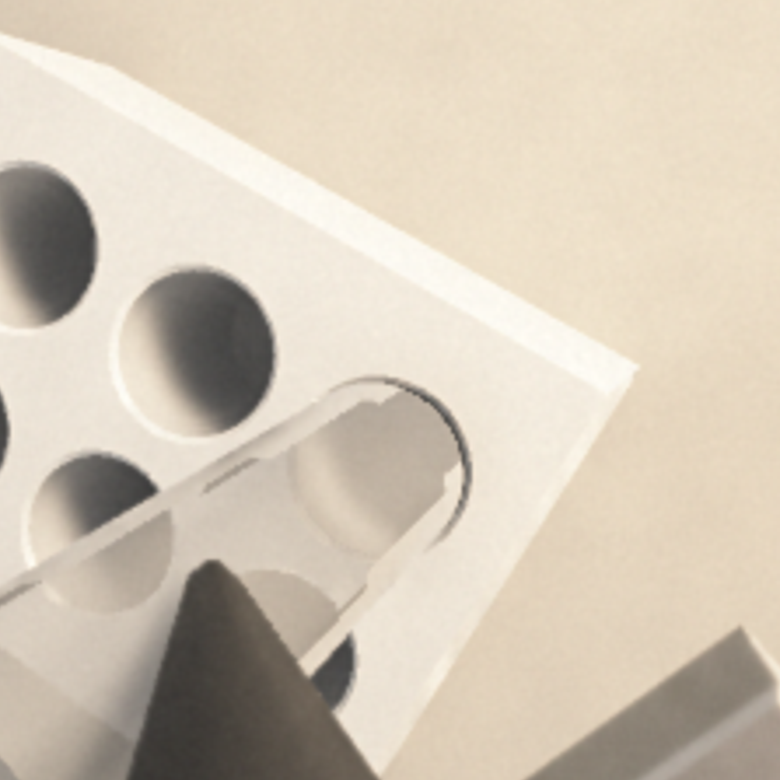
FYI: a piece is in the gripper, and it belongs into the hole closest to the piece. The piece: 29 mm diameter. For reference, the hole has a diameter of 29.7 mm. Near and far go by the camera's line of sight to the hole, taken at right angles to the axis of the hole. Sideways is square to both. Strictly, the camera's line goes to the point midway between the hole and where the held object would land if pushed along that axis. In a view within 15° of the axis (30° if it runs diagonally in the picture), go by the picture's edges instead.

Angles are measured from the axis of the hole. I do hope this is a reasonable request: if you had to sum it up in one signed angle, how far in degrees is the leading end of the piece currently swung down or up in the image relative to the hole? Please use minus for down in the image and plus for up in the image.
+4°
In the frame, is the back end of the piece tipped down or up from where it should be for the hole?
down
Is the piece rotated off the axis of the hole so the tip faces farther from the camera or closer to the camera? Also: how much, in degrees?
closer, 4 degrees
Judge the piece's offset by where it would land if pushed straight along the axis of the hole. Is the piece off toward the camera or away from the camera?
toward the camera
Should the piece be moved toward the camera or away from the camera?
away from the camera
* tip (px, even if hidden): (376, 468)
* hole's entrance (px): (377, 470)
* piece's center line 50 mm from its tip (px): (270, 554)
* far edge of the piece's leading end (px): (311, 502)
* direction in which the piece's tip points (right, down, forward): [0.41, -0.22, 0.89]
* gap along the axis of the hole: 8 mm
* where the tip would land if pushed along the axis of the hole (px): (388, 462)
